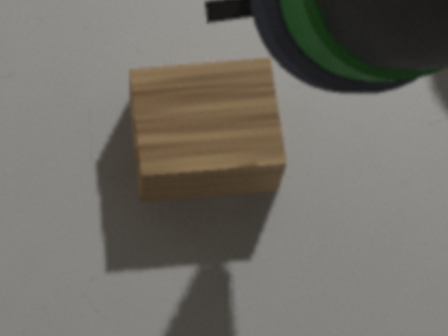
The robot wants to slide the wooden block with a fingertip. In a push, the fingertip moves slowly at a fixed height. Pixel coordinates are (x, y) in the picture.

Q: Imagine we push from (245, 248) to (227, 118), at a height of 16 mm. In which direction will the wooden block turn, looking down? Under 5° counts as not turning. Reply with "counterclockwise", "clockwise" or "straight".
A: counterclockwise

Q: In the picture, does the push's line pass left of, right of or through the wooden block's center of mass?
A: Right of it

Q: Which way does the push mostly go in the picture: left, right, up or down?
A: up
